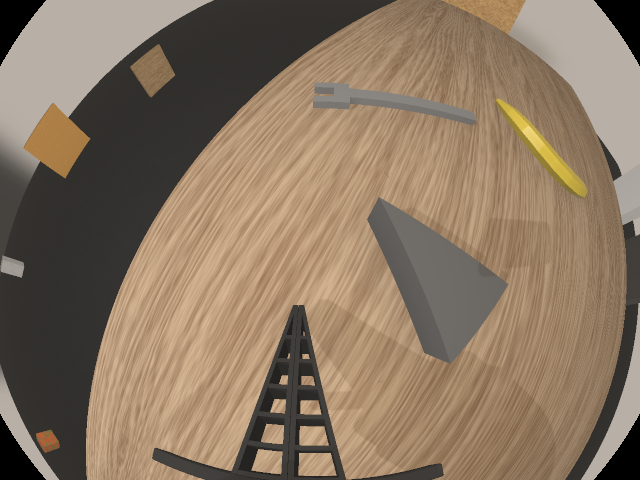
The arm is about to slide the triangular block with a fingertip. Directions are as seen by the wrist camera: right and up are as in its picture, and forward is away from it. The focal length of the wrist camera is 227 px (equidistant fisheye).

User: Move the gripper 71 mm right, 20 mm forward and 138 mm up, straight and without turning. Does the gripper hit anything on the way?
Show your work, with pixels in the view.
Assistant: Path of the gripper's tip: [299, 313] to [401, 106]
Height above the table: 9 mm to 27 mm
After 77 mm, a finger hits the triangular block at [379, 196].
Answer: Yes
